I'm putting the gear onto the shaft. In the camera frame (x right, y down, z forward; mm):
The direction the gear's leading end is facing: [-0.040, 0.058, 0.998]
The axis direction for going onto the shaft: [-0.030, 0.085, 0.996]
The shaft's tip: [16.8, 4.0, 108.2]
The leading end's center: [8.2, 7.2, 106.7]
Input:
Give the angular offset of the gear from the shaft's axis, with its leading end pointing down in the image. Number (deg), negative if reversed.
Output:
-2

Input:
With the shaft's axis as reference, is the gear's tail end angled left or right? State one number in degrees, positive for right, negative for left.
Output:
1

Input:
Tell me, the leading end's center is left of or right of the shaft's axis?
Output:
Left

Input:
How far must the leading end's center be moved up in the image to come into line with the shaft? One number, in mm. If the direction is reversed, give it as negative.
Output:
3.3
